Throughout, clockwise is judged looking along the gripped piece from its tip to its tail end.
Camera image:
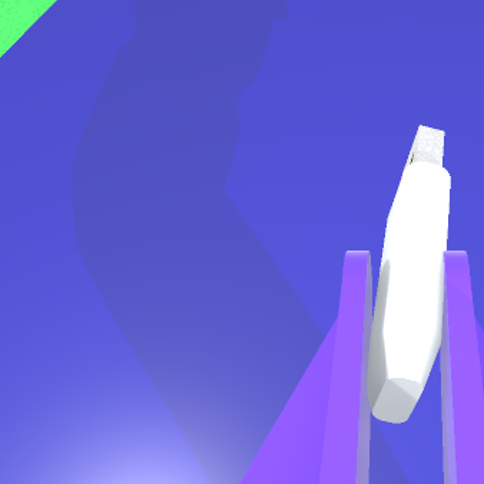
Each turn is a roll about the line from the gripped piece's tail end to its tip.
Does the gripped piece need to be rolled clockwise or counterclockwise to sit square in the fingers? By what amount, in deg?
15 deg clockwise
